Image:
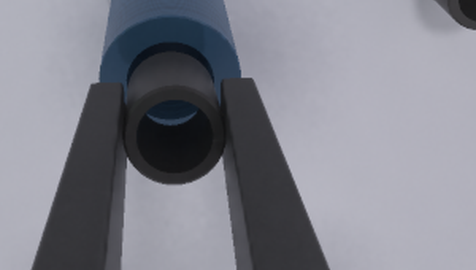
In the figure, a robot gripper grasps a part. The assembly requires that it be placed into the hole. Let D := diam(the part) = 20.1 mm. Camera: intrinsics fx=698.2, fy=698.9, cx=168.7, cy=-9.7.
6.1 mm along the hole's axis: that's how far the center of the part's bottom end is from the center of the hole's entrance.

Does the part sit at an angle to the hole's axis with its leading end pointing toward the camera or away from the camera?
away

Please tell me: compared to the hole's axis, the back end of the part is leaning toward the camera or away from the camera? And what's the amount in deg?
toward, 12 degrees
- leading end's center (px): (170, 94)
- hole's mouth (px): (170, 81)
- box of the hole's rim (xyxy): [126, 42, 213, 119]
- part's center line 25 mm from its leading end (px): (174, 132)
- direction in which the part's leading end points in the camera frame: [-0.03, -0.15, 0.99]
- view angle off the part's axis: 17 degrees
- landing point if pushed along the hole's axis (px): (170, 81)
